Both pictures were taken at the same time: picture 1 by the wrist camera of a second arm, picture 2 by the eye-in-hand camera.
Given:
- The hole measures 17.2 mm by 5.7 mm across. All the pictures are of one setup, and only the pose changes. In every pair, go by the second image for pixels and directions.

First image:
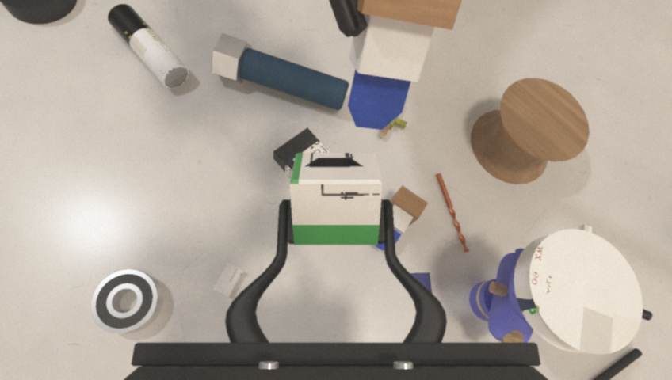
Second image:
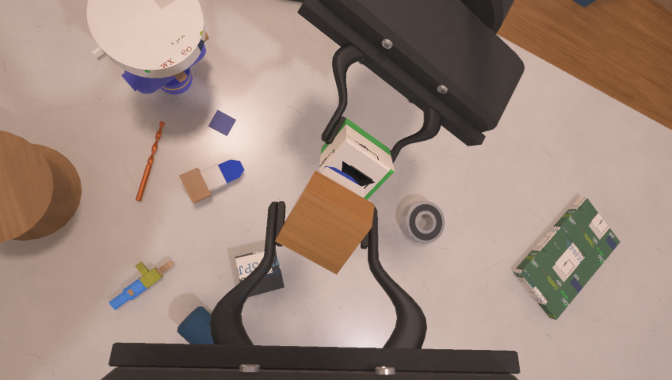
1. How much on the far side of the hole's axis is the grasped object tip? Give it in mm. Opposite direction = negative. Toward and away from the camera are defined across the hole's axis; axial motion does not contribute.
-9.1

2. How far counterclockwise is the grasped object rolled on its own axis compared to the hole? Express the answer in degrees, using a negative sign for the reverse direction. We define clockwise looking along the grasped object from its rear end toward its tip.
+8

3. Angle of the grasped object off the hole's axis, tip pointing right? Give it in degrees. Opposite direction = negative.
+8
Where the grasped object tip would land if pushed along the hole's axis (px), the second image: x=341, y=158
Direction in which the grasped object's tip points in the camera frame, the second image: [0.15, -0.43, 0.89]
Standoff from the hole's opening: 13.1 mm

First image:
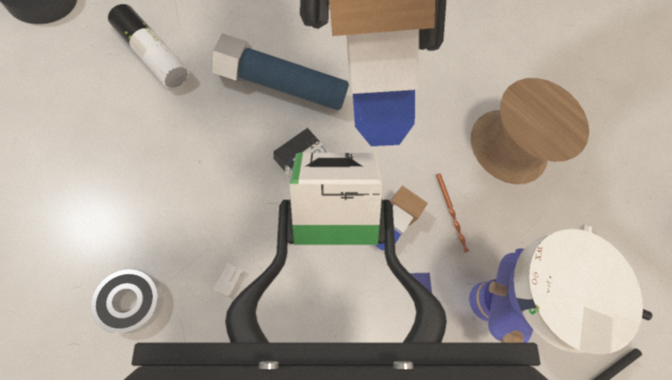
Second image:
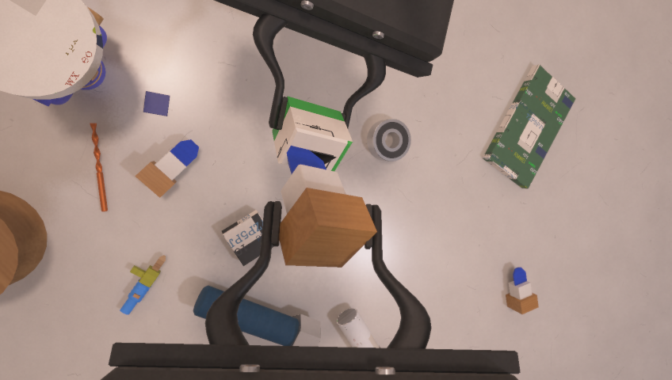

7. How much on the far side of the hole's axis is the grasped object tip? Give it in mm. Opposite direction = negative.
-16.5

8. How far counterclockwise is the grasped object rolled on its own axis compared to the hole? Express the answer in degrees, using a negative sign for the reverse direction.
-5

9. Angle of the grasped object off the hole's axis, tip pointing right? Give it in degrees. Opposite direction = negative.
-3
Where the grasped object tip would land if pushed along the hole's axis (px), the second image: x=293, y=132
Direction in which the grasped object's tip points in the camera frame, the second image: [-0.29, -0.75, 0.60]
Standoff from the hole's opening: 10.8 mm

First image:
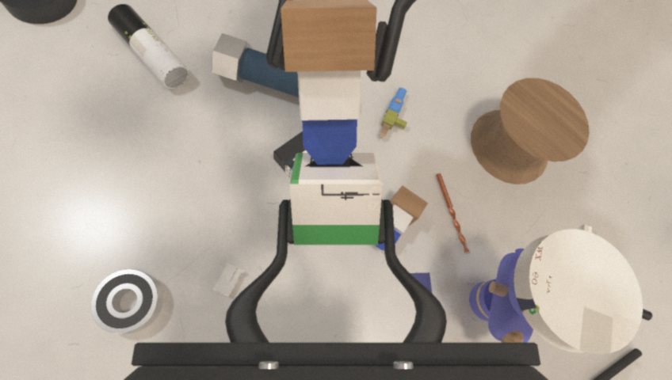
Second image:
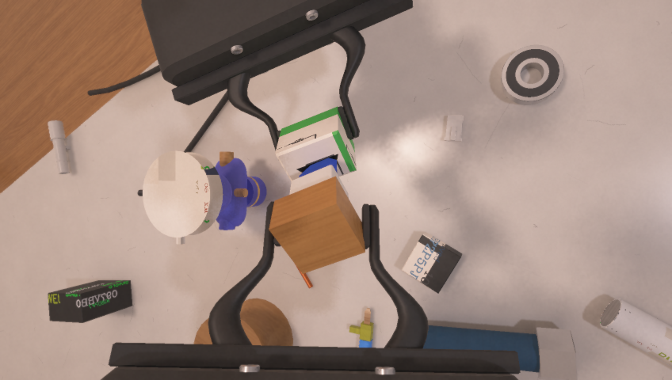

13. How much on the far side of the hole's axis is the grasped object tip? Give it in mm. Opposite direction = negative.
-2.3

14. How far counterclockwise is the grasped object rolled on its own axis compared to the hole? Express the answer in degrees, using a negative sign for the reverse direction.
+3

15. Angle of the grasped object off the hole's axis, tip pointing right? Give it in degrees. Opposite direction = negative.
-1
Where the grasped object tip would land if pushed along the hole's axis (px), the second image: x=321, y=163
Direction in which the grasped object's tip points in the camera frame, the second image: [-0.01, -0.58, 0.82]
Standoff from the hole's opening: 0.8 mm

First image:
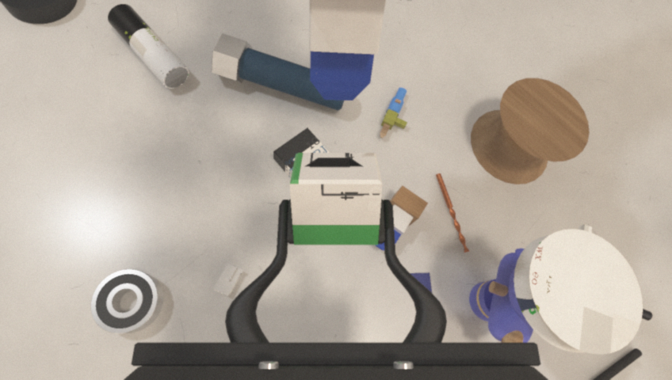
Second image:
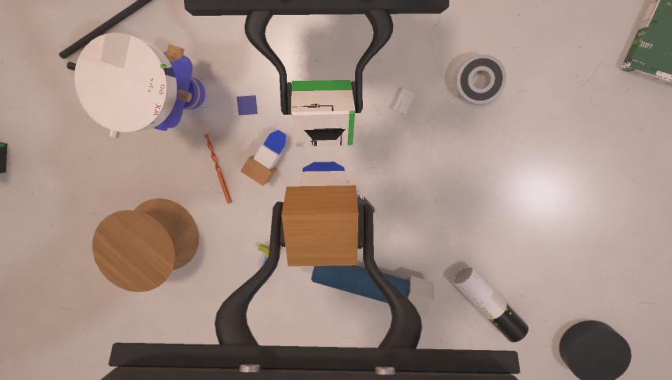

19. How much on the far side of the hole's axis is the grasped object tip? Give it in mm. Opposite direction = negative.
-4.0

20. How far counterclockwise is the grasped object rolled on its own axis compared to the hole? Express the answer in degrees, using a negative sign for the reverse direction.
+1

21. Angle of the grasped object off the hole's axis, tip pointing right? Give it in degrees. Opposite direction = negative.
+3
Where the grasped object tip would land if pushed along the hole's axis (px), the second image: x=321, y=128
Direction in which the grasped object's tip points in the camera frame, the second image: [-0.01, -0.57, 0.82]
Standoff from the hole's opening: 21.7 mm

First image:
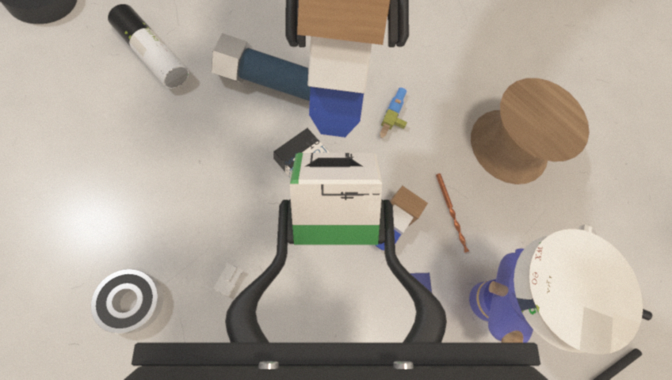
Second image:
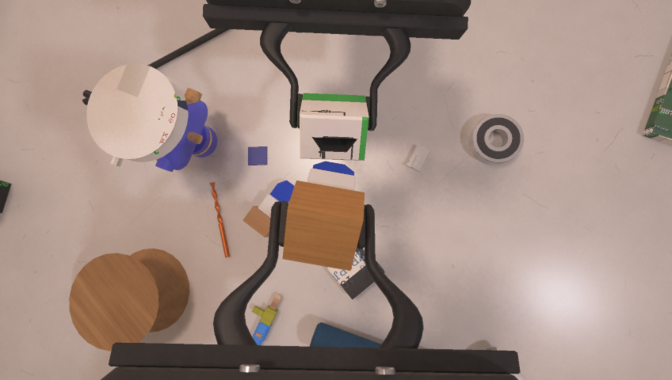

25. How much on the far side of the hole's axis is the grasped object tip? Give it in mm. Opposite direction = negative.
+5.2

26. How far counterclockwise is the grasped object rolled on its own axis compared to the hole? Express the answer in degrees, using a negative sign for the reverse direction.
-6

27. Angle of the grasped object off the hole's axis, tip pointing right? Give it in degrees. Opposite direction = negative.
+6
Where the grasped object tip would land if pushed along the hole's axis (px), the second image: x=334, y=156
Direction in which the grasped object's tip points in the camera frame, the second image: [0.09, -0.56, 0.82]
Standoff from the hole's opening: 7.0 mm
